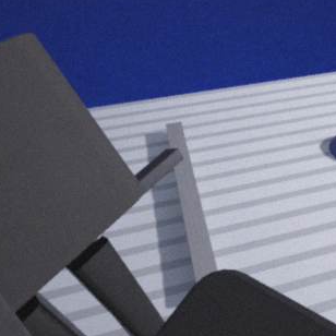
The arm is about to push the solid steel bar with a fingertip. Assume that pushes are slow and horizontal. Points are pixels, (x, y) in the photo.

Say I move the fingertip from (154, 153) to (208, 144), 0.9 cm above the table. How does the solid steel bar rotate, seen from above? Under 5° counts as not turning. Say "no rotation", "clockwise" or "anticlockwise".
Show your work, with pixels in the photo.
In the photo, it goes mostly right.
The center of mass is at (188, 195).
The push's line passes above the center of mass.
Pushing right, above the center of mass, turns it clockwise.
Answer: clockwise
